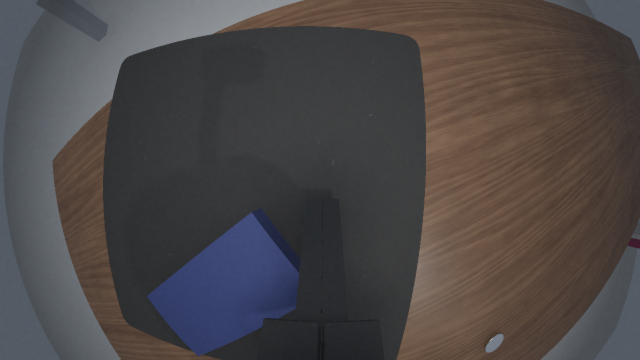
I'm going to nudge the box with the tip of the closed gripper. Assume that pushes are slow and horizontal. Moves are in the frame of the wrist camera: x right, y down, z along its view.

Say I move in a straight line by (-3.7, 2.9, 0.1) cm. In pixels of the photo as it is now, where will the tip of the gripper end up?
(267, 250)

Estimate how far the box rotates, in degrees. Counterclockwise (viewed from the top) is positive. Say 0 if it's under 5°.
0
